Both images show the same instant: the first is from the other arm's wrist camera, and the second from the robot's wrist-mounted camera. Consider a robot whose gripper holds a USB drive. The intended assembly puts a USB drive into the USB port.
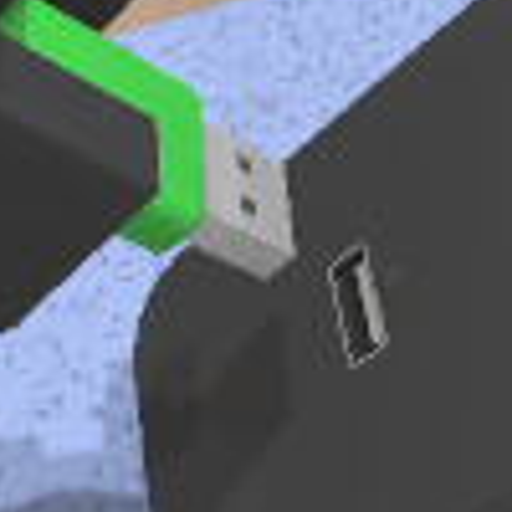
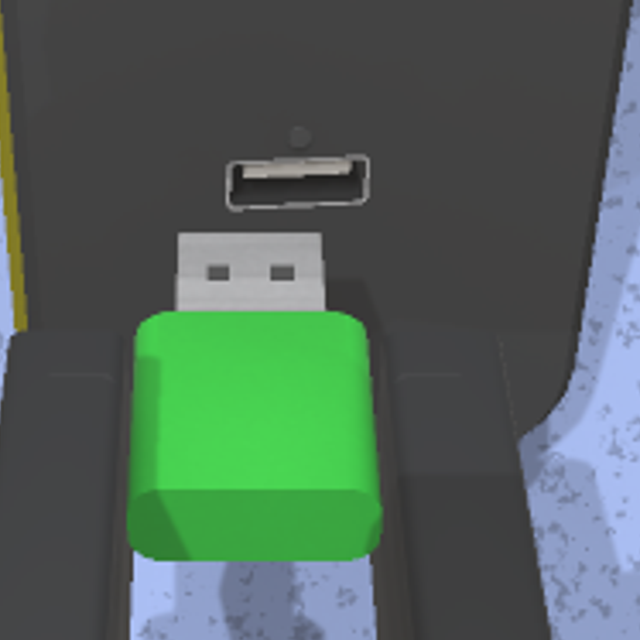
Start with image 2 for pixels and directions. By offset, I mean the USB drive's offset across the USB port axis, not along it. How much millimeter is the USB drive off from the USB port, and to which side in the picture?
5.2 mm to the left
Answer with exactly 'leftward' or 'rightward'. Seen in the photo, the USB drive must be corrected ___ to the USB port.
rightward
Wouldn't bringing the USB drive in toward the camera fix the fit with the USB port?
No
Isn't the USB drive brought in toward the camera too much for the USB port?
Yes
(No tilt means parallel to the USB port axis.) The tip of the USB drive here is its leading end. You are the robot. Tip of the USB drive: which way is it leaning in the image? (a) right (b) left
a
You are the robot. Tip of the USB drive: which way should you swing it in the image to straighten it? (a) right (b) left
b
